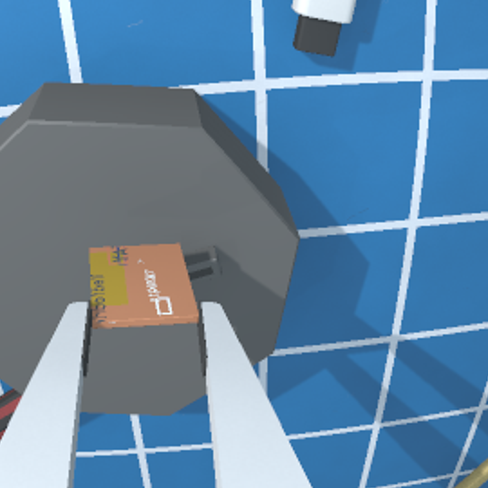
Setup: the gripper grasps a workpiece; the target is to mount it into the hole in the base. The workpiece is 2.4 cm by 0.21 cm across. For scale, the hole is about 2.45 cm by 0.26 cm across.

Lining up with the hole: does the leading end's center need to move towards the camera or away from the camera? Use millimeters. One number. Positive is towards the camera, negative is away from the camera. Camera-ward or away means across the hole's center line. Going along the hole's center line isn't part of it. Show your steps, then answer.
Leading end at (134, 248), hole at (171, 281)
Gap along the axis ≈ 3.9 mm
Pushed straight in, it lands at (134, 240)
Its miss has a component of 42.0 px towards the camera
Scale that way ≈ 2.97 px/mm
Offset = 42.0 / 2.97 = 14.1 mm
So: -14.1
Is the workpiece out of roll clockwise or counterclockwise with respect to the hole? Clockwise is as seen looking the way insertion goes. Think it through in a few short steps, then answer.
Across its leading end, its midline runs from (89, 250) to (179, 246)
Matched to the hole, that would run from (92, 263) to (177, 233)
So it's rolled about 19° clockwise
So: clockwise
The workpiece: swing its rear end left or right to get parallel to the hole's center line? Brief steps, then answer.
Leading end at (134, 248)
30 mm back along its center line: (145, 317)
If it were straight, that would be at (132, 321)
The difference has a component of 12.5 px right
At about 4.41 px/mm, that's 12.5 / 4.41 = 2.8 mm
Its rear end leans asin(2.8 / 30) = 5° that way, so its leading end points left
So: left
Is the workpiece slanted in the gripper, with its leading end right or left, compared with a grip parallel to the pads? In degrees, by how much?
5° left
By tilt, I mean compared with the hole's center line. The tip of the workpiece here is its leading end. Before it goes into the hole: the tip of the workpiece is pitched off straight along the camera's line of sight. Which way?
Away from the lens
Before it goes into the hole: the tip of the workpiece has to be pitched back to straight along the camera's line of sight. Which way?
Toward the lens
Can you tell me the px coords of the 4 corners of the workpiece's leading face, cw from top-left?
(89, 247), (179, 242), (179, 249), (89, 254)
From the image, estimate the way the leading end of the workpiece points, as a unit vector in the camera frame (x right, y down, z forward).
[-0.09, -0.50, 0.86]
